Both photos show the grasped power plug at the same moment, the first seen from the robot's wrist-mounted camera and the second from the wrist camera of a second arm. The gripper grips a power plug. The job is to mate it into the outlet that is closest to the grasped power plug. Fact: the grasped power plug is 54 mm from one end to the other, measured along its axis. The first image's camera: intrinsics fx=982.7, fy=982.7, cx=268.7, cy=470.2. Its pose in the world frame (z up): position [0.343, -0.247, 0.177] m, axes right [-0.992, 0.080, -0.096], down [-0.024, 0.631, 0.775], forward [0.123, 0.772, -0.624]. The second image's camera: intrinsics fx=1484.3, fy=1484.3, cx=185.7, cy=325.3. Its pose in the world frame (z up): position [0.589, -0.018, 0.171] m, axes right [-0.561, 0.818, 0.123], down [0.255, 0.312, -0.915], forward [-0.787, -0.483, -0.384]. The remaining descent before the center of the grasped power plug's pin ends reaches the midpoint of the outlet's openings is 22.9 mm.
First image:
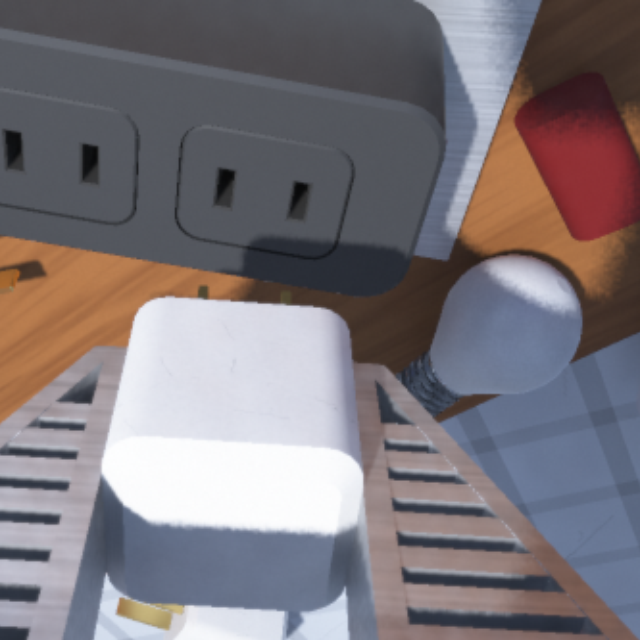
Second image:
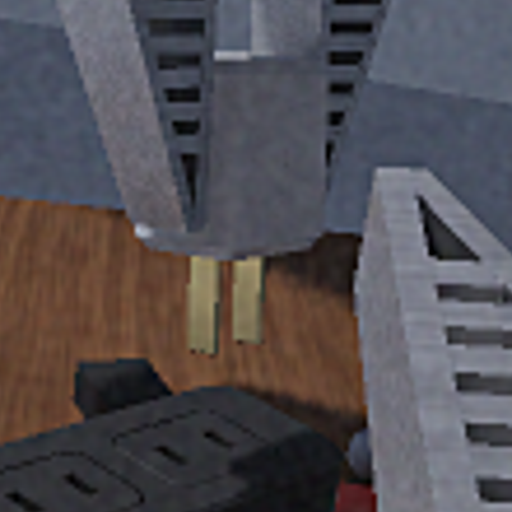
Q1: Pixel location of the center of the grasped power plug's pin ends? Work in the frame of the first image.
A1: [244, 305]

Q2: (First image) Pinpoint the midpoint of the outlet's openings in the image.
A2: [262, 196]

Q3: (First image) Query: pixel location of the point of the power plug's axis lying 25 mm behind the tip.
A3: [238, 398]

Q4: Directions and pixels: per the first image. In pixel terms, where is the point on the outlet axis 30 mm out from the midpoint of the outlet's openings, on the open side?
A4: [241, 317]

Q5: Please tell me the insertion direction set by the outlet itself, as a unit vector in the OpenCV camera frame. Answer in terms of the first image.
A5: [0.10, -0.78, 0.62]

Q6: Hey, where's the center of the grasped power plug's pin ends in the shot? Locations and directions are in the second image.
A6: [225, 347]

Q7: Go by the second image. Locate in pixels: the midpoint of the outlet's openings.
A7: [196, 446]

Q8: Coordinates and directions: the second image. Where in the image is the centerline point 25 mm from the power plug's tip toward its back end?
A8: [229, 215]

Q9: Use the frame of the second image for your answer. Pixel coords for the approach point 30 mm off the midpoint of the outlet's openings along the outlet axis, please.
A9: [216, 305]

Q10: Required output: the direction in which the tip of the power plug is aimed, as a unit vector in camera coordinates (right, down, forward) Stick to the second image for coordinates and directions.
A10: [-0.02, 0.98, 0.21]

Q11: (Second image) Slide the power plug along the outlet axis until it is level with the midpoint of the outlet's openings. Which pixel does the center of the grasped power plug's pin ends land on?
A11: [210, 455]

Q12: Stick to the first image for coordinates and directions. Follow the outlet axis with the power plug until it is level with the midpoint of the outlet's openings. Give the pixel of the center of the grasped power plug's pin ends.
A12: [258, 215]

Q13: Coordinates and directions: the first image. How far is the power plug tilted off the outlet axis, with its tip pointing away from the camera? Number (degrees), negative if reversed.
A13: +12

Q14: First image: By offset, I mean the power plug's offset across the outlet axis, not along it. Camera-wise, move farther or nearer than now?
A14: Nearer

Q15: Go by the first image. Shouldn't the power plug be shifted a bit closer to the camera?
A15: Yes
